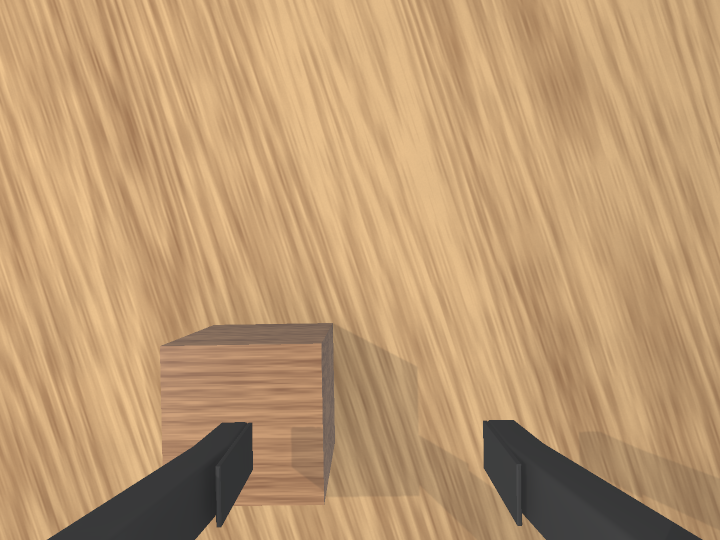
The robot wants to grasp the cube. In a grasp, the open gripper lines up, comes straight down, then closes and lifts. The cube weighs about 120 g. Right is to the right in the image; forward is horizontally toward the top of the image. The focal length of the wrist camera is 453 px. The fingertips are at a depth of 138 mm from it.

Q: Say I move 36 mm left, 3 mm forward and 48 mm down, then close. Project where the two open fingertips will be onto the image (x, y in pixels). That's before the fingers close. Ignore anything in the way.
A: [194, 392] and [364, 391]

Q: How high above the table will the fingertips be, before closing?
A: 36 mm

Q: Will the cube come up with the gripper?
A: No.
